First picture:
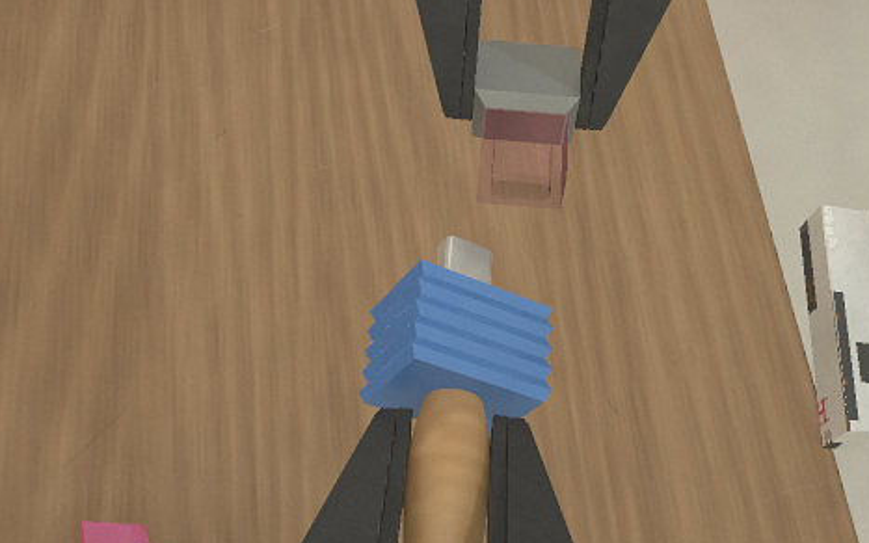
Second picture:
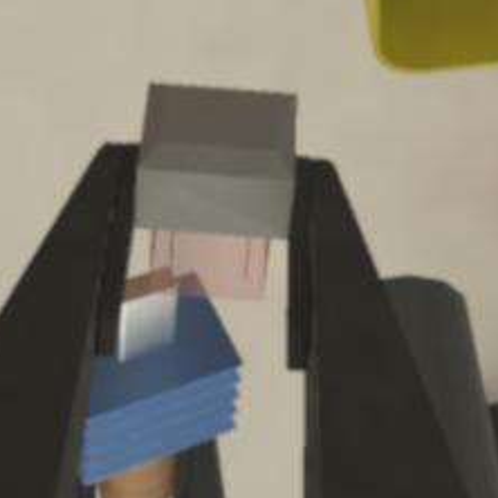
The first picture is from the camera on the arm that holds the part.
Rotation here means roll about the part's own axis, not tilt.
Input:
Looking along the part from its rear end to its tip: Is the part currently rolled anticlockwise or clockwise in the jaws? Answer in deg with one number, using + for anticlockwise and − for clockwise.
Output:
-27

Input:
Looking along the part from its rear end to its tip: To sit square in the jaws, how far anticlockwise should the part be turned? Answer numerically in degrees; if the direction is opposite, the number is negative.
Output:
27

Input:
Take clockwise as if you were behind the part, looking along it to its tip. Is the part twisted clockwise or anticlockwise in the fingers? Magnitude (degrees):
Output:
Clockwise, 27°
